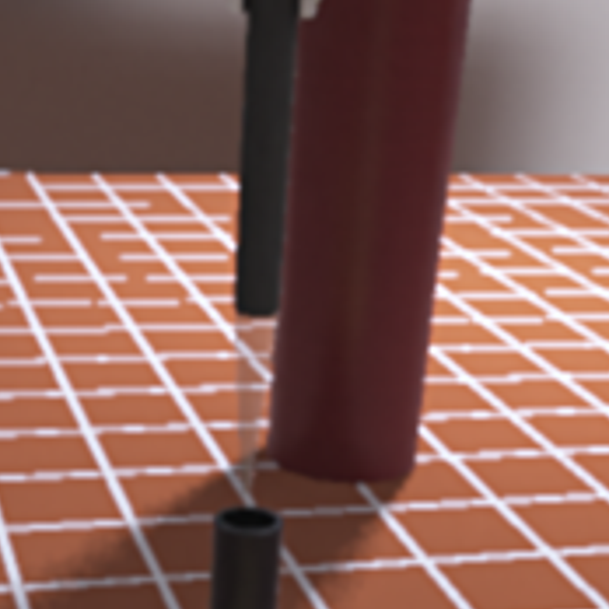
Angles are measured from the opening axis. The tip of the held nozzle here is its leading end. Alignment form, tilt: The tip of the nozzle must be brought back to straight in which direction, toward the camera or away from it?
The tip must be brought back 2° away from the camera.
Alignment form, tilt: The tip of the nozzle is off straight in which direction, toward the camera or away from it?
The tip is off straight by 2° toward the camera.
